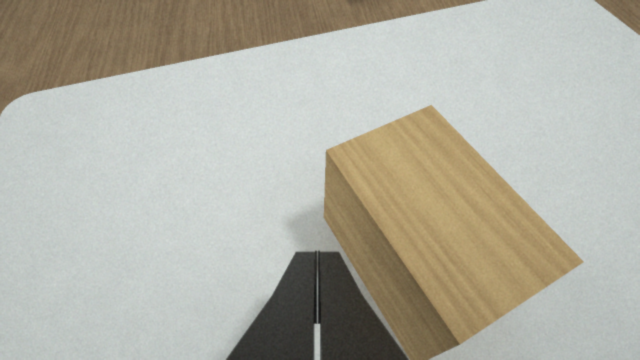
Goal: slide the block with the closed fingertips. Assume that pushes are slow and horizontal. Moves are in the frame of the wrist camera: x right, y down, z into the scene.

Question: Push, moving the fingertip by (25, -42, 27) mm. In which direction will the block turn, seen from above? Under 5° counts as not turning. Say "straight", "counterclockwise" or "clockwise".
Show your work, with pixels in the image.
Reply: The push goes from (317, 268) to (378, 146).
In the image, it goes mostly up.
The center of mass is at (422, 234). Projected to the push's height, it's at (432, 218).
The push's line passes left of the center of mass.
Pushing up, left of the center of mass, turns it clockwise.
Answer: clockwise
